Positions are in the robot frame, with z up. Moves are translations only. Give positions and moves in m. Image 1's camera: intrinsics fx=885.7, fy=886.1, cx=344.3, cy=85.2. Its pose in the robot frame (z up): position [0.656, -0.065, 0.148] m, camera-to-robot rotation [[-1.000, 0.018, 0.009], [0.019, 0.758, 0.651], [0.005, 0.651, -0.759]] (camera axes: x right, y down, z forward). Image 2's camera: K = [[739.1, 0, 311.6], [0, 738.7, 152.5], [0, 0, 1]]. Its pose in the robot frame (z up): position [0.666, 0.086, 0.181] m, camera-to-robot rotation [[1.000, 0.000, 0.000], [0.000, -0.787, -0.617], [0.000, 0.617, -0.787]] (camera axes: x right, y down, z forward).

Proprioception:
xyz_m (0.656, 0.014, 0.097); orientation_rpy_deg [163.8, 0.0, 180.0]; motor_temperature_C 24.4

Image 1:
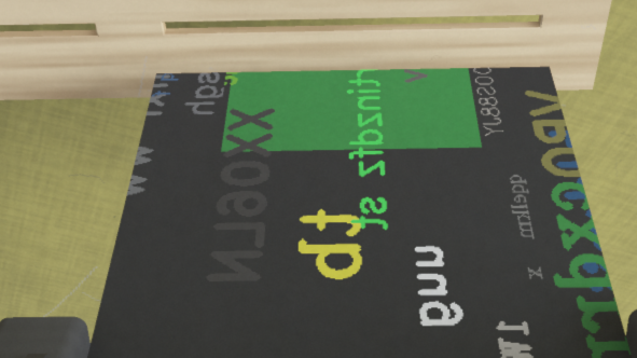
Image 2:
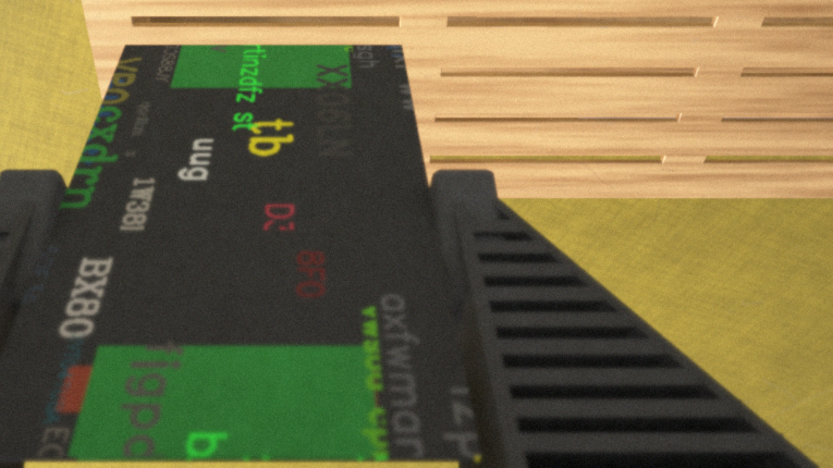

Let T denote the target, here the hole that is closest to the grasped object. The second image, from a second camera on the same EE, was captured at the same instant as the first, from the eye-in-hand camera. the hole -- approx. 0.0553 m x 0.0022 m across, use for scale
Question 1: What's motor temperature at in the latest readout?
24.4 C
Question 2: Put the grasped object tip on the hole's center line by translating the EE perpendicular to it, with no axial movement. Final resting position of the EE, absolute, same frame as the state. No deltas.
(0.656, 0.014, 0.097)
